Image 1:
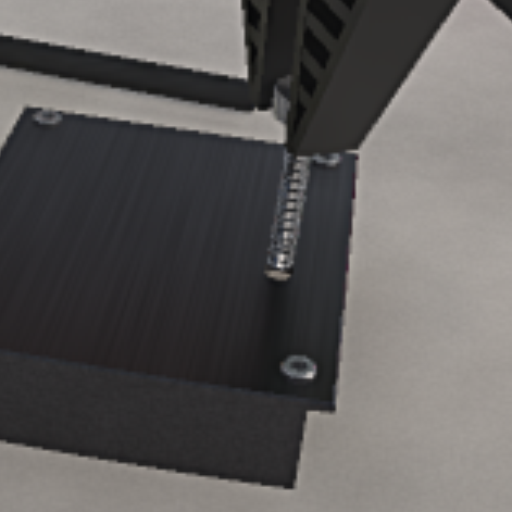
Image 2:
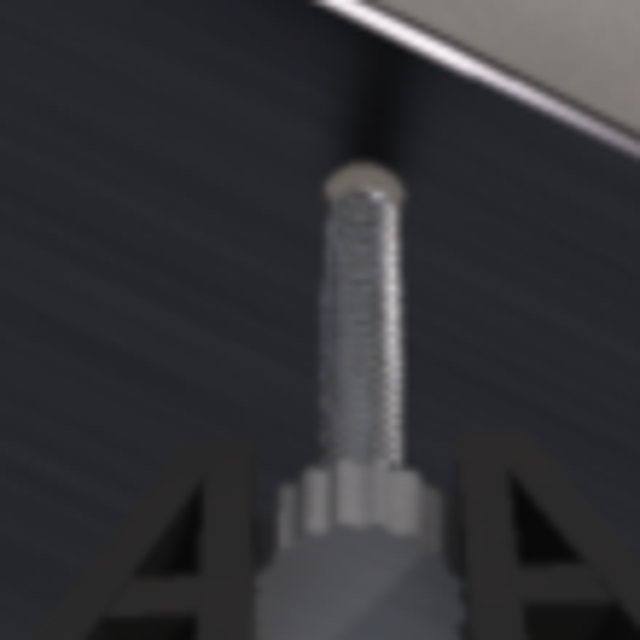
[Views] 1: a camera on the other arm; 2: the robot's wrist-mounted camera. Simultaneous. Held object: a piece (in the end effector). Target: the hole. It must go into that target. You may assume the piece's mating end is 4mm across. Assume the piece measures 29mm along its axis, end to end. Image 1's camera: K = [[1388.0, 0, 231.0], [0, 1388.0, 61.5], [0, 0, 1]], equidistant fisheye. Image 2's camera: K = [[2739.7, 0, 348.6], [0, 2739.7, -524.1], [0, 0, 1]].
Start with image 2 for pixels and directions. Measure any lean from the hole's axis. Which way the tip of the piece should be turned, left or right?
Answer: It should be turned to the right.

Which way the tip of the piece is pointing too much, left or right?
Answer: It points too much to the left.

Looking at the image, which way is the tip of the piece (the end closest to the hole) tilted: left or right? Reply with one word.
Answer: left
